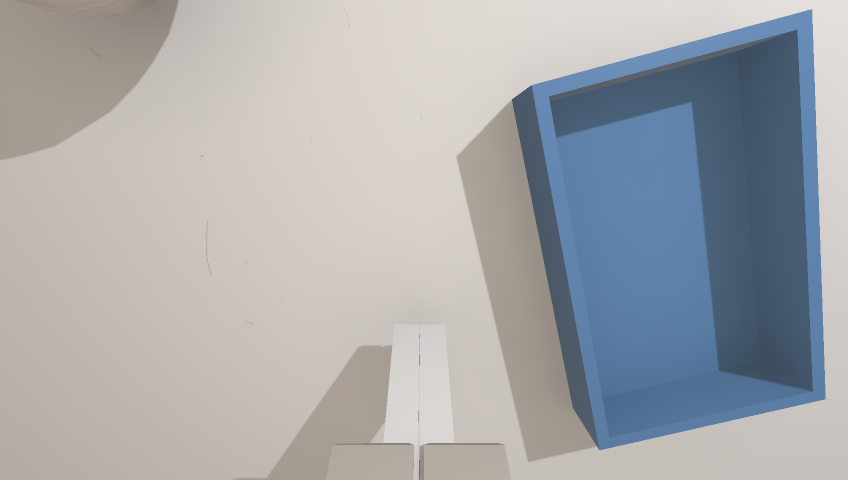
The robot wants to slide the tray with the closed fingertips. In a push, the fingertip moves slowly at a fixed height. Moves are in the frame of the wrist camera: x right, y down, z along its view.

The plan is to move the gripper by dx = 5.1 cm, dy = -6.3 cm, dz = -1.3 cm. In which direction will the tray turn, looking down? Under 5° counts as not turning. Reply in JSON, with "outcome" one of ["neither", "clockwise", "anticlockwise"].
{"outcome": "clockwise"}

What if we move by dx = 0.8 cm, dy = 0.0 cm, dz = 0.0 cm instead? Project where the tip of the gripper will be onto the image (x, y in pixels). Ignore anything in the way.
[444, 342]

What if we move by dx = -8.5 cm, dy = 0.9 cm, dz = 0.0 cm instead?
[169, 369]
